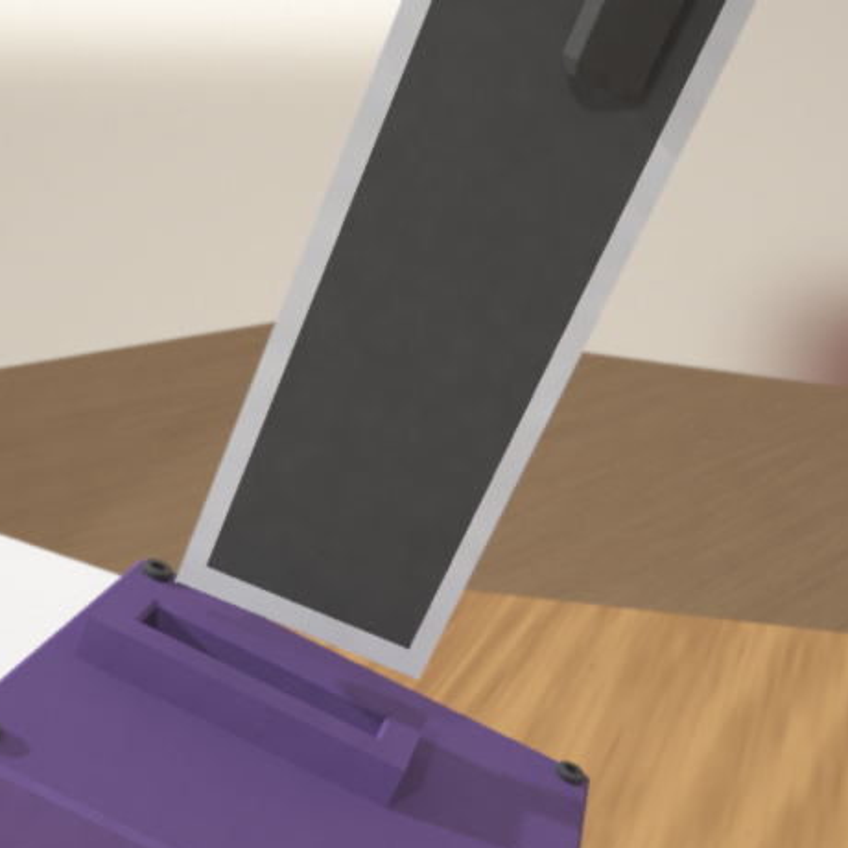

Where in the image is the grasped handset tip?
(301, 621)
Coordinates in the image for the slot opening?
(266, 667)
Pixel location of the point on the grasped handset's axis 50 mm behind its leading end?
(408, 379)
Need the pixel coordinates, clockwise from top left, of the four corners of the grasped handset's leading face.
(183, 563), (419, 660), (418, 679), (175, 580)
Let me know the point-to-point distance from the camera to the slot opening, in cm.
25.3 cm
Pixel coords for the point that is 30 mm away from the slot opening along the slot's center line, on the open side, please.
(324, 534)
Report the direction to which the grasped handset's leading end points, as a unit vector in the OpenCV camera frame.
[-0.41, 0.82, 0.41]
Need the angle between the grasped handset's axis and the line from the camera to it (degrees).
65 deg
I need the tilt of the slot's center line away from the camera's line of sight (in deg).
61 deg
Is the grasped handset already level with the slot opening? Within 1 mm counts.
No
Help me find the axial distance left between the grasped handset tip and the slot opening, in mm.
12.0 mm
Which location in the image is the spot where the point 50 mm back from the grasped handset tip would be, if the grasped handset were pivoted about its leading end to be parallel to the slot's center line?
(407, 381)
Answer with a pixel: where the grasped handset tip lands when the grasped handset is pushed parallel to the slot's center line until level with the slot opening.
(278, 673)
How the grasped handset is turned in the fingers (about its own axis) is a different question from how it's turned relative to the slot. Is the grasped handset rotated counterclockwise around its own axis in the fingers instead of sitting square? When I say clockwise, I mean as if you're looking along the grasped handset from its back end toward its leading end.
No
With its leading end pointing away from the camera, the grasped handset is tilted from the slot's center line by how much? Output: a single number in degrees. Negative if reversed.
-1
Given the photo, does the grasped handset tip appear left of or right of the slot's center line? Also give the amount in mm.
Right, 2.5 mm
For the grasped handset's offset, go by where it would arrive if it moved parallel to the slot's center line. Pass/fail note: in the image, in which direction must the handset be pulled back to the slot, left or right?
Left
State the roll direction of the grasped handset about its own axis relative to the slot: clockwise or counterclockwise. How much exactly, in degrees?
Counterclockwise, 9 deg
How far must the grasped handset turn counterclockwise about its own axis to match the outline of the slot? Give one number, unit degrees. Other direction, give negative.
-9
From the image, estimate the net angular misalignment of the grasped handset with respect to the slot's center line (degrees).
1 deg
